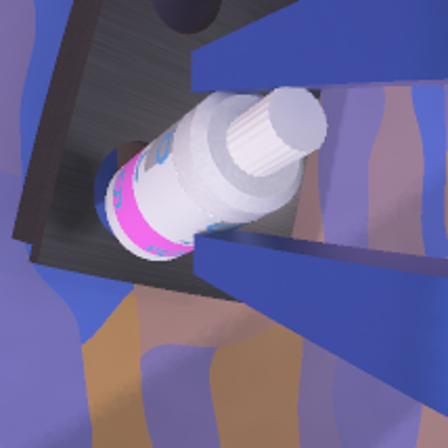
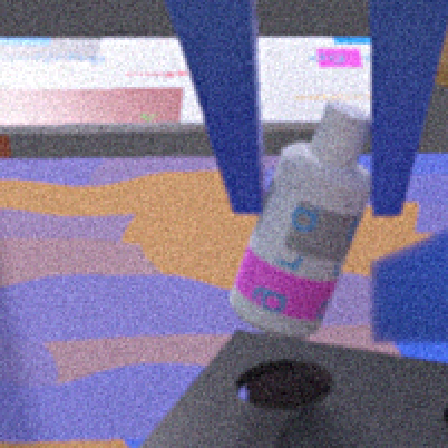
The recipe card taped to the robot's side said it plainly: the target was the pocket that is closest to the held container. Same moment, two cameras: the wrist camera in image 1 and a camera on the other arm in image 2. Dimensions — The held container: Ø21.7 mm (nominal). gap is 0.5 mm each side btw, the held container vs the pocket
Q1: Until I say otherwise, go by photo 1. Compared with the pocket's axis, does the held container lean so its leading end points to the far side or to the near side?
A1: far side
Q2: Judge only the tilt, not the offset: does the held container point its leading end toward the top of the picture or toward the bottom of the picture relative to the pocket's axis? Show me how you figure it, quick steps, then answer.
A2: Leading end at (150, 211)
50 mm back along its center line: (287, 124)
If it were straight, that would be at (337, 238)
The difference has a component of 105.2 px toward the top of the picture
At about 6.51 px/mm, that's 105.2 / 6.51 = 16.2 mm
Its back end leans asin(16.2 / 50) = 19° that way, so its leading end points toward the bottom of the picture
Answer: down
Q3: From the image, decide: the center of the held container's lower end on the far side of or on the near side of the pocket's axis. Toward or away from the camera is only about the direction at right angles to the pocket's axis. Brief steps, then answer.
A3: Photo 1: leading end at (150, 211), pocket at (136, 191)
Photo 2: leading end at (271, 321), pocket at (285, 383)
Let g be the gap along the axis, d the offset away from photo 1's camera, and s the offset downward in photo 1
s ≈ 3.9 mm
In photo 1 it looks 3.4 mm out along the axis: 0.57 g + 0.82 d - 0.02 s = 3.4
In photo 2 it looks 14.7 mm out along the axis: 0.85 g - 0.5 d + 0.14 s = 14.7
Solving: g = 13.6 mm, d = -5.2 mm
Answer: near side
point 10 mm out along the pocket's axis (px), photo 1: (162, 194)
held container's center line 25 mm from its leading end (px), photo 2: (307, 224)
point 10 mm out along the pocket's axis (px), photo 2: (283, 346)
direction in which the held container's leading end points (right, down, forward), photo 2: [-0.39, 0.86, 0.33]
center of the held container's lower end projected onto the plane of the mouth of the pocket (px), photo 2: (274, 371)
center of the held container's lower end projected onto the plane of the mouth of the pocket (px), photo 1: (115, 206)
